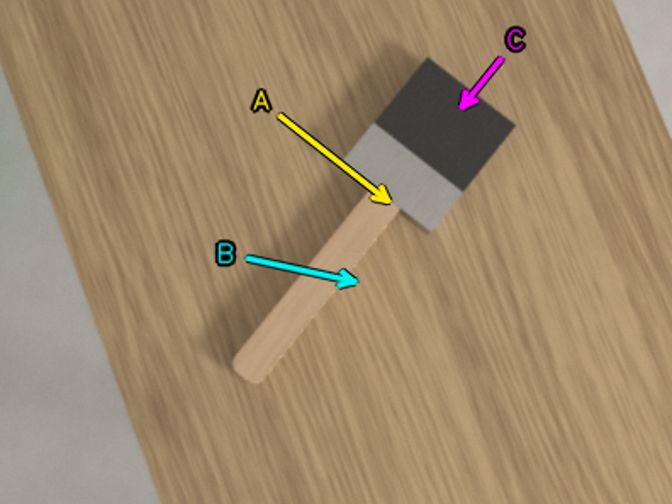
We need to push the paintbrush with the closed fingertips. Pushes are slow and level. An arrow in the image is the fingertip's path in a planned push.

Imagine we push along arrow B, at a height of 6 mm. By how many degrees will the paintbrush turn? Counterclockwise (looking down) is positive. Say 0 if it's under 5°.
19
